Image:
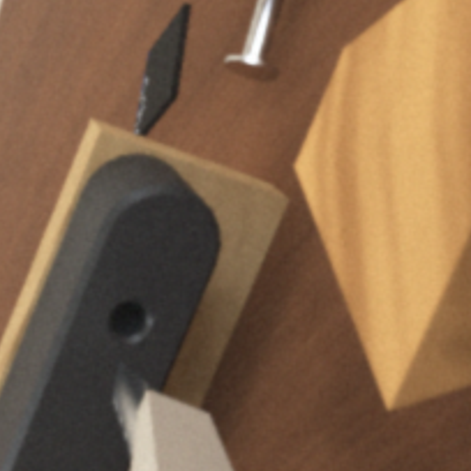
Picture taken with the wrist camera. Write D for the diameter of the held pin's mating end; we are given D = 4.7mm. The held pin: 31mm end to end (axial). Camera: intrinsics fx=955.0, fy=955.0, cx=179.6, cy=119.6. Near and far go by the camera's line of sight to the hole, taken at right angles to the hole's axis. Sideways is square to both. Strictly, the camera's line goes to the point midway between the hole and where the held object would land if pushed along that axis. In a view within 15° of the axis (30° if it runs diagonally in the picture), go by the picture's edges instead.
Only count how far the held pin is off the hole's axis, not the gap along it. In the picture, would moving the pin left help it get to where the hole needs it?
No

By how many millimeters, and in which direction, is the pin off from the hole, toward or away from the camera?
3.9 mm away from the camera

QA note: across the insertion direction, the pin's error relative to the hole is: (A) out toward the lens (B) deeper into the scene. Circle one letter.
B

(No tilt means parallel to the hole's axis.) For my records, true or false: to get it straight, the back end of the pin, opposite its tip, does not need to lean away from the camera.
True
